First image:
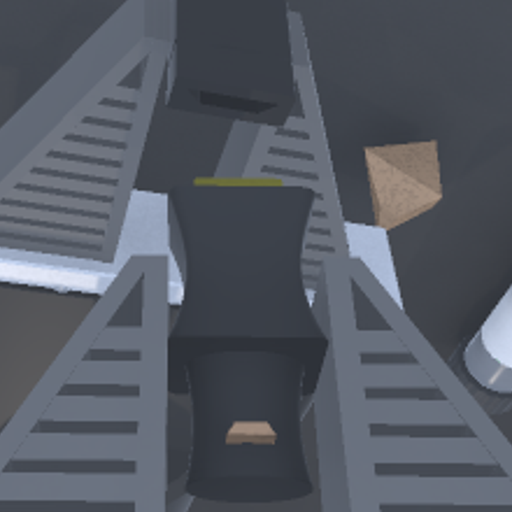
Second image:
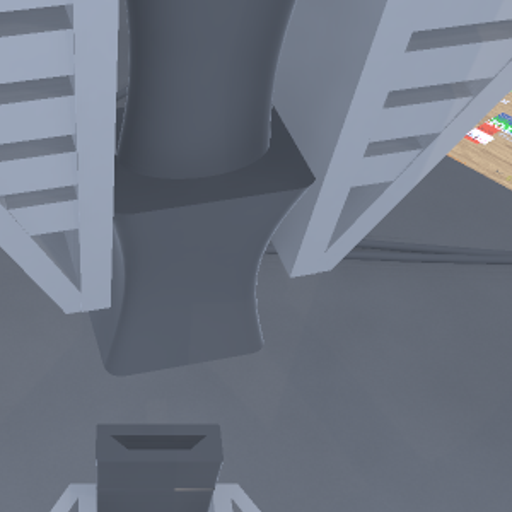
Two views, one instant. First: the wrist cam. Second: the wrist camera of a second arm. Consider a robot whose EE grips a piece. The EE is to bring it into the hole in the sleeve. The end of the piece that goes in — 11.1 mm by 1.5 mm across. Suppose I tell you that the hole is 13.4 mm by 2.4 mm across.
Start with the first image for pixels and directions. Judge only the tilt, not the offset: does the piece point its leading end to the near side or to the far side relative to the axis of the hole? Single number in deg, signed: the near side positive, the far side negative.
1
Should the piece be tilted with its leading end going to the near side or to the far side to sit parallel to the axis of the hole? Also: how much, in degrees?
far side, 1 degree
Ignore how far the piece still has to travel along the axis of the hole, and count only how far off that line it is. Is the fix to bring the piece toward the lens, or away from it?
Away from the lens, 1.9 mm.
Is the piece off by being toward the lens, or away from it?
Toward the lens, 1.9 mm.
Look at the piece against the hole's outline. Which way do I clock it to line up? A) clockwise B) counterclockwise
A
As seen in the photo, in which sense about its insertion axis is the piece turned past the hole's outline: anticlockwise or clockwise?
anticlockwise
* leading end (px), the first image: (237, 181)
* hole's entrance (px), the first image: (231, 102)
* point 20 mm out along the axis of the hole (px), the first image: (235, 215)
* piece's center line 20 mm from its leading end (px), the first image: (242, 317)
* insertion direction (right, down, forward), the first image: [0.00, -0.80, 0.59]
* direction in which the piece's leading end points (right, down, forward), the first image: [0.00, -0.81, 0.58]
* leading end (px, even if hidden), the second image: (167, 353)
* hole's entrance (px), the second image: (158, 442)
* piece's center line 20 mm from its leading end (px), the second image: (185, 212)
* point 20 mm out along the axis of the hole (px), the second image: (171, 343)
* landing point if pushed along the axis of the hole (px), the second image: (157, 430)
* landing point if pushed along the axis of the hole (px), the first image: (234, 92)
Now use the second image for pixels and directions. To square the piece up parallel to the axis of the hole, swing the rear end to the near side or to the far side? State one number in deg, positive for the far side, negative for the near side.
1
